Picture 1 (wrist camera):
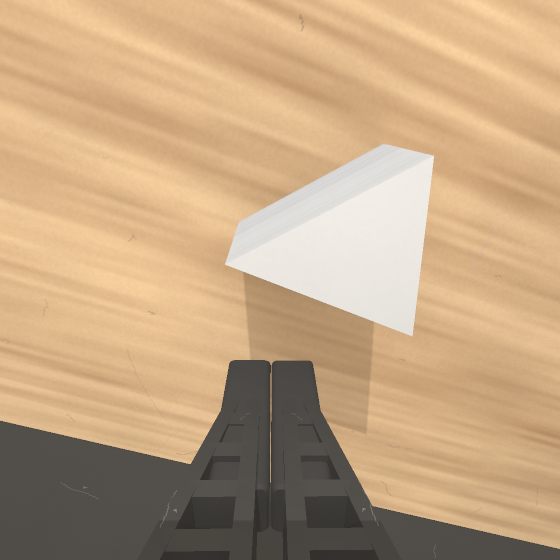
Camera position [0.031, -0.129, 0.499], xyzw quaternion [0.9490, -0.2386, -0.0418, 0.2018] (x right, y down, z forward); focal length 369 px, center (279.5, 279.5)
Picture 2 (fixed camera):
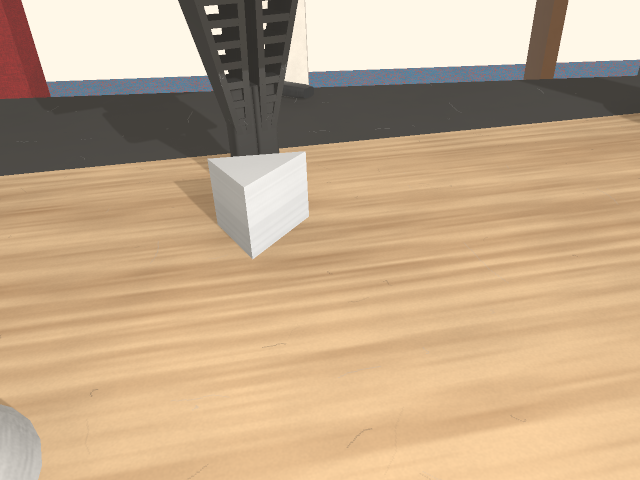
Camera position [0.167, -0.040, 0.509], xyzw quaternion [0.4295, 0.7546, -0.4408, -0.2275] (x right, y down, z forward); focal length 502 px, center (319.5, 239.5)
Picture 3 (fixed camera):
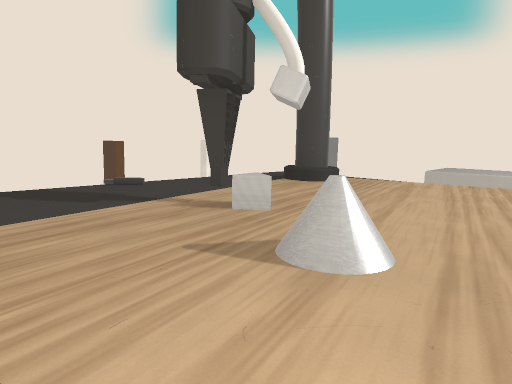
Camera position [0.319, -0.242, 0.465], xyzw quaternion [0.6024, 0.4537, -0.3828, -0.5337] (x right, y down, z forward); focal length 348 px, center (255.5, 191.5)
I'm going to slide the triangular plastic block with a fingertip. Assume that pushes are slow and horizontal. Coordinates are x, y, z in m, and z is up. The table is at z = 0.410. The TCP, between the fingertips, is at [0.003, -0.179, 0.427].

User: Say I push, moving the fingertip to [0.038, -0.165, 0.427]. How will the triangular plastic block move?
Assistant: It slides, and turns counterclockwise by about 25° (seen from above).
